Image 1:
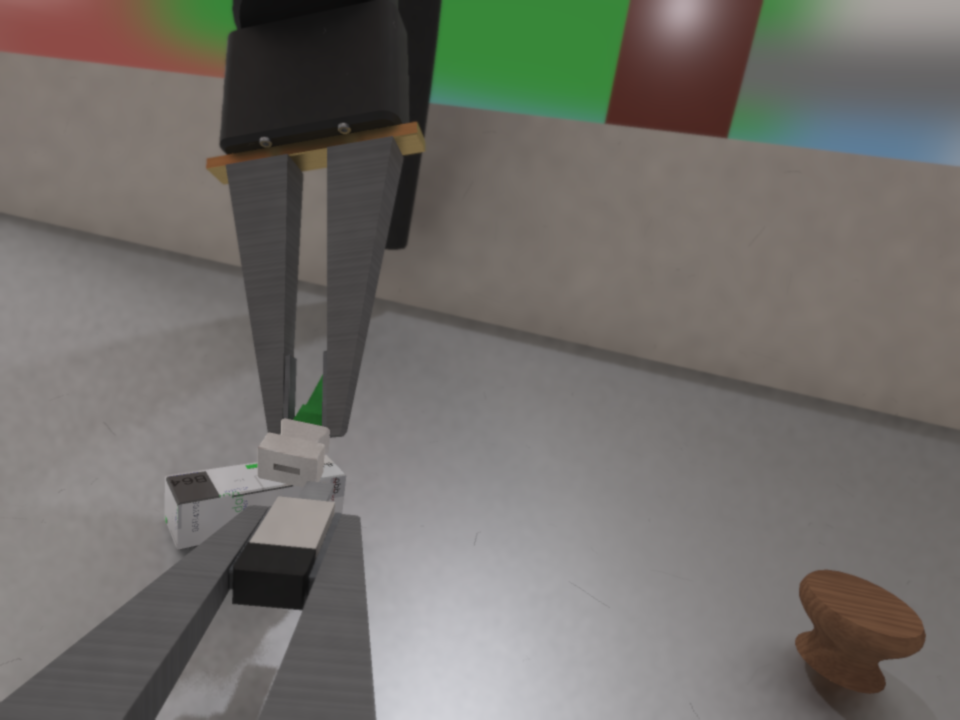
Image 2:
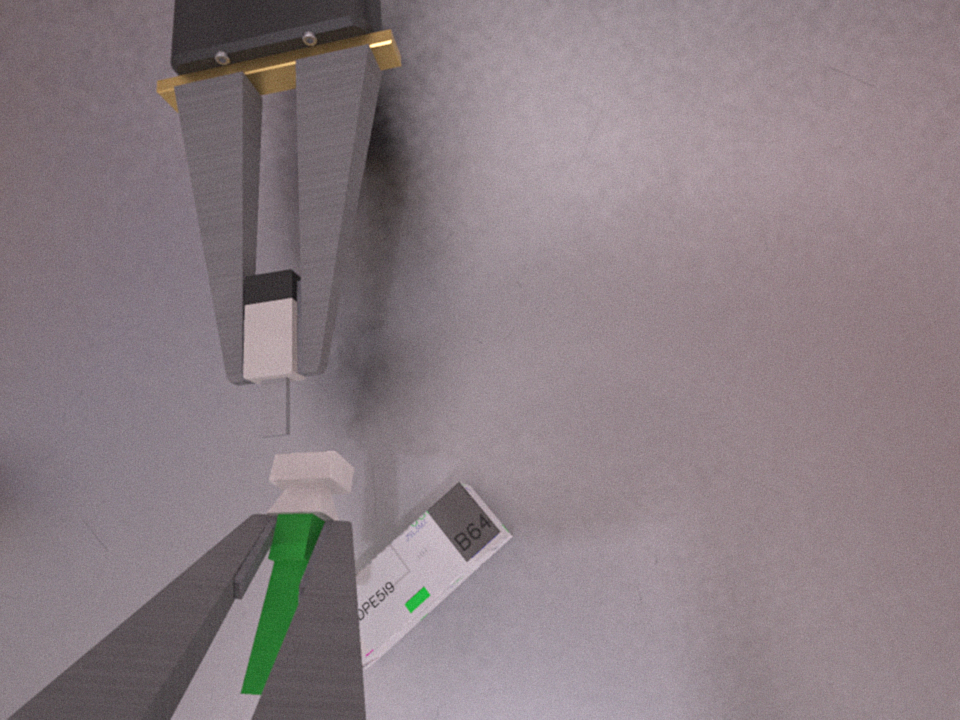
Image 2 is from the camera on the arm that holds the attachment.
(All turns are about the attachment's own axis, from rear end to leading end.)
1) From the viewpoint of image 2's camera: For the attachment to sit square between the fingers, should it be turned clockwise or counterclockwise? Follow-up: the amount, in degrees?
Clockwise, 21°

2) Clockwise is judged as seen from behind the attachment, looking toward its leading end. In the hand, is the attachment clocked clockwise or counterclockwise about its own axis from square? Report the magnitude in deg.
Counterclockwise, 21°

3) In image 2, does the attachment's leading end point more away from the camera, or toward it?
Away
